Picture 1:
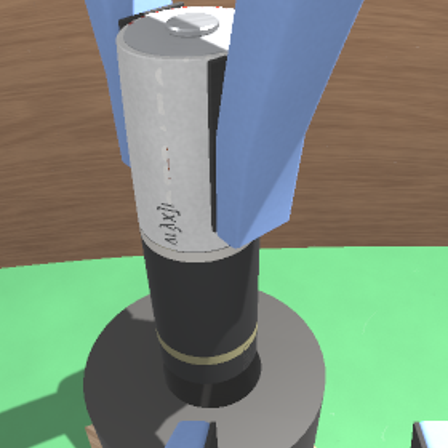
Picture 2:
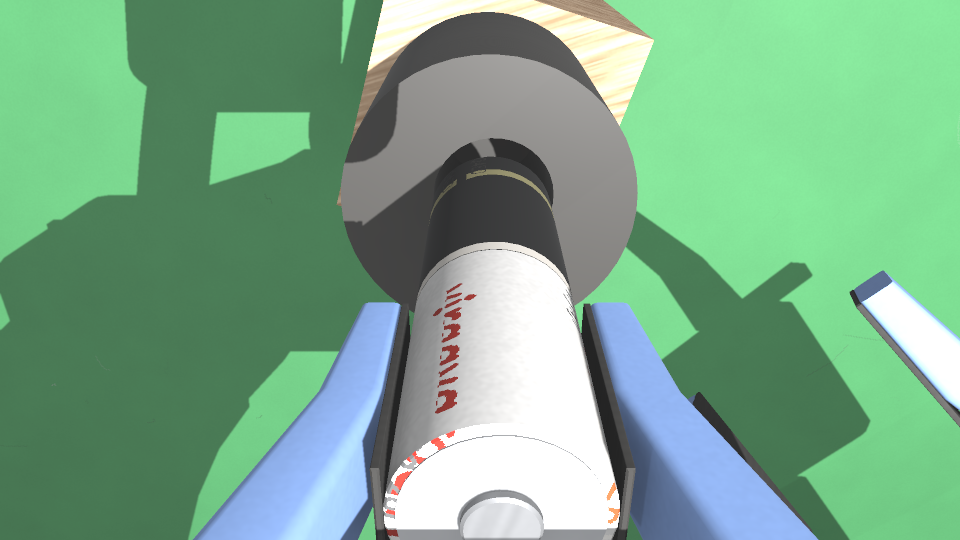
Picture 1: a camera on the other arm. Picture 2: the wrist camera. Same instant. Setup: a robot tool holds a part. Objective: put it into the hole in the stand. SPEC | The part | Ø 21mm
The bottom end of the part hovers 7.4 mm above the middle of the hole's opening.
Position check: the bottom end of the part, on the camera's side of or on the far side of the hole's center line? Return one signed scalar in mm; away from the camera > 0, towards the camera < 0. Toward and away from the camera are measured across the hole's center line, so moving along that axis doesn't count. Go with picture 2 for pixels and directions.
0
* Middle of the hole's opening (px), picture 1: (212, 366)
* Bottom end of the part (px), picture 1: (208, 345)
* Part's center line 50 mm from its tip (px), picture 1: (196, 145)
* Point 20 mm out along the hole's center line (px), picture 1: (207, 306)
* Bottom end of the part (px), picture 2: (491, 213)
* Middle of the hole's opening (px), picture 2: (493, 196)
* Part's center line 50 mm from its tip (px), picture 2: (497, 383)
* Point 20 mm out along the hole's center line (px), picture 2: (495, 242)
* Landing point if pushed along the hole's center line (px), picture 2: (490, 197)
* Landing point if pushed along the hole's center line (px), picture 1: (210, 365)
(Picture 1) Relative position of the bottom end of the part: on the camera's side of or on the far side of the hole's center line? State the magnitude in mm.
0 mm
